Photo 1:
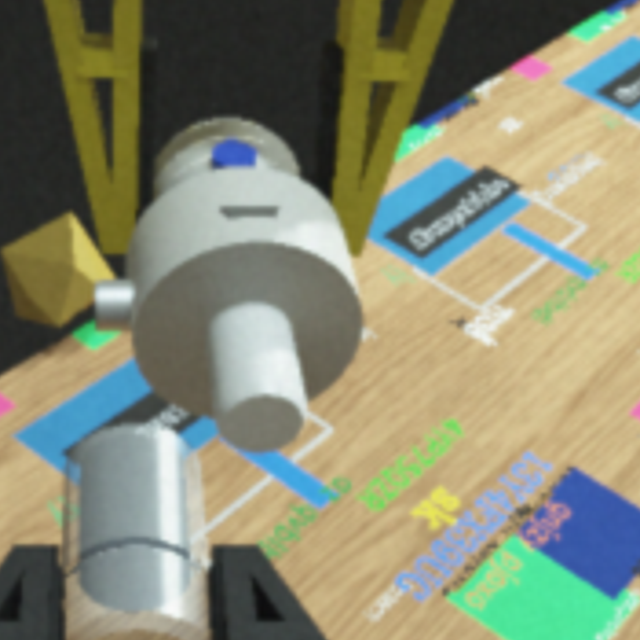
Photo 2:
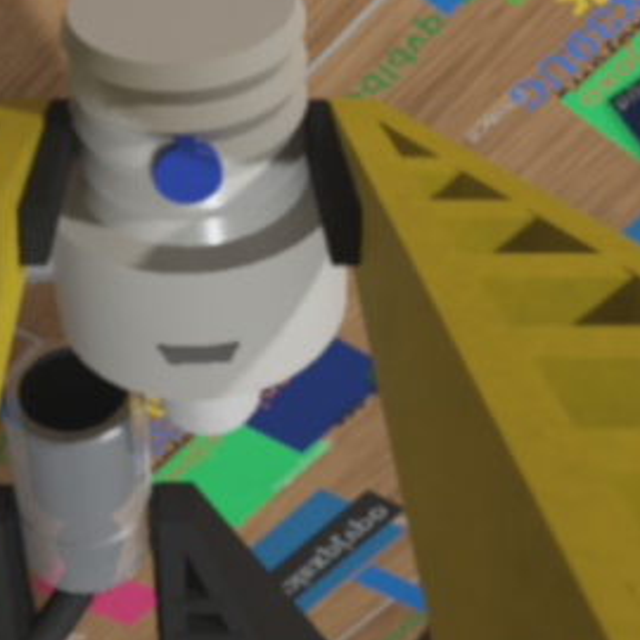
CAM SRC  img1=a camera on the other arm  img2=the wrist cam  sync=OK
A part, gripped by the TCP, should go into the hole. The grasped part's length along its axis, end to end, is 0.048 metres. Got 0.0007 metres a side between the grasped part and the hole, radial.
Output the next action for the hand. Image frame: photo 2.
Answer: Move the part 13.9 mm left and 5.6 mm away from the camera. Then push it straight in.

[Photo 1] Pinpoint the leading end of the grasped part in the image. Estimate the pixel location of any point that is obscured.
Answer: (262, 424)

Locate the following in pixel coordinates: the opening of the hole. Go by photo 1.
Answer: (132, 470)

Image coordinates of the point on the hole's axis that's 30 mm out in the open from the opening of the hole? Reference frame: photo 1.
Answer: (128, 296)

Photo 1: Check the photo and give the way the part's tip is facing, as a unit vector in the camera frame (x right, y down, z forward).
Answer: [0.03, 0.71, -0.70]

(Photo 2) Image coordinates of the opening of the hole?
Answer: (73, 387)

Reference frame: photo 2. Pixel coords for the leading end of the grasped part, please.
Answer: (209, 400)

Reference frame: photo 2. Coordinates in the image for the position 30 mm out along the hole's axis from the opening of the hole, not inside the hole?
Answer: (50, 168)

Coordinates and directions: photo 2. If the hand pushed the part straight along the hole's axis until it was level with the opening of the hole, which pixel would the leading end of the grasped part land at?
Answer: (209, 418)

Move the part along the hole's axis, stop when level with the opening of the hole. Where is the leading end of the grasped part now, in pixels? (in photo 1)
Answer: (264, 442)
